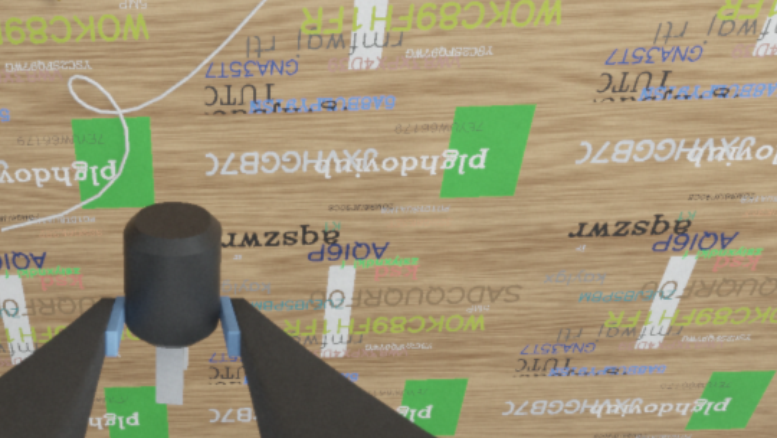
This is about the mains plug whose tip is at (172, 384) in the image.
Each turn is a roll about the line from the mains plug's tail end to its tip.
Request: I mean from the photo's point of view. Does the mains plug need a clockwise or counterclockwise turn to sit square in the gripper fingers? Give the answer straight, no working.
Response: Counterclockwise
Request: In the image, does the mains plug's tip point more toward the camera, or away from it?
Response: Away
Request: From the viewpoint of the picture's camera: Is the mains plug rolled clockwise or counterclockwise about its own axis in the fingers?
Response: Clockwise
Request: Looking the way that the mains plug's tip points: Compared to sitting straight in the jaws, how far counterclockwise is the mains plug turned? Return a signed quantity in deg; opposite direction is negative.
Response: -6
